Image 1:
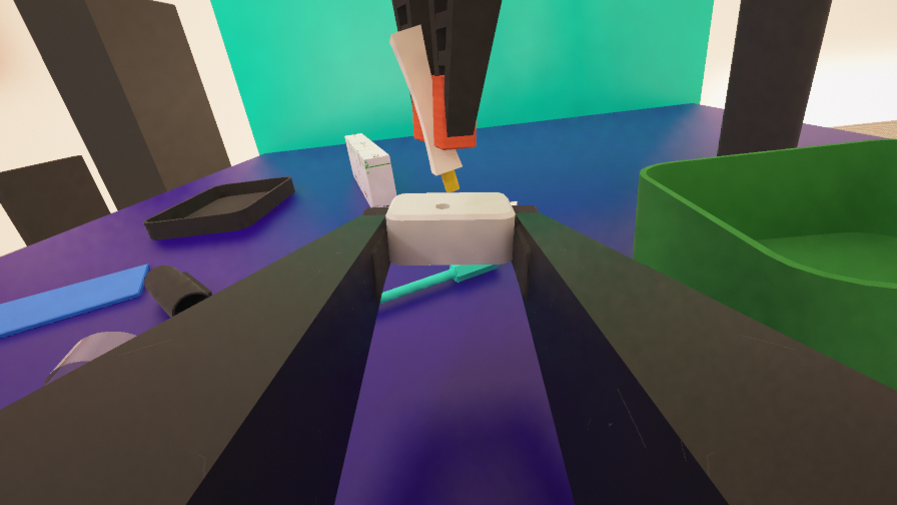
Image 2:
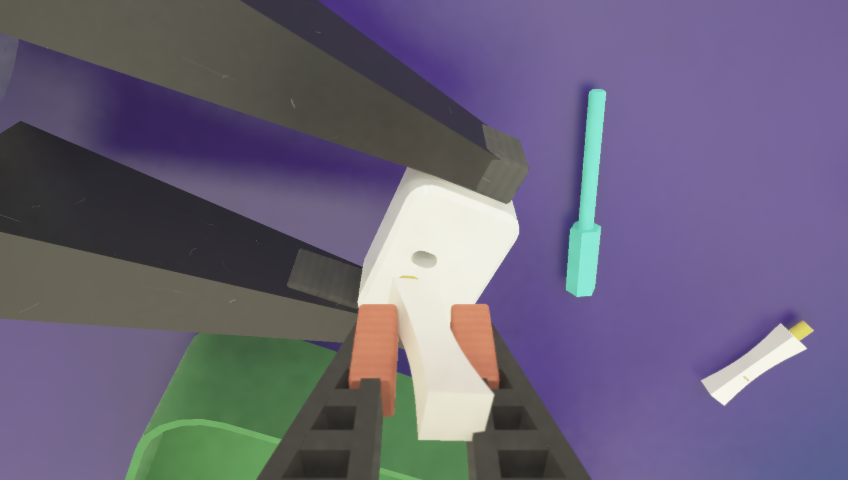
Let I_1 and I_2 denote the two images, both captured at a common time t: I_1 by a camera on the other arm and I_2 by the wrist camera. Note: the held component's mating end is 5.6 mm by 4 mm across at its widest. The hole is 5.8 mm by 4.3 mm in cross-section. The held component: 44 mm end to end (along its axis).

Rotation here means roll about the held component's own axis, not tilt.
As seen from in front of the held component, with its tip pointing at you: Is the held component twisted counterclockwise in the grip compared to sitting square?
Yes

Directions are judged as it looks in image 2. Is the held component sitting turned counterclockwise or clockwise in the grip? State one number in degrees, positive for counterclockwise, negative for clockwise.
-11

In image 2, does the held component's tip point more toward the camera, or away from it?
Away

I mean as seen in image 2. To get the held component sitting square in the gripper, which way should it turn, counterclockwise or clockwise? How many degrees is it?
Counterclockwise, 11 degrees

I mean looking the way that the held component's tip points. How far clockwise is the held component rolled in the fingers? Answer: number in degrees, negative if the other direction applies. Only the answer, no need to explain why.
11
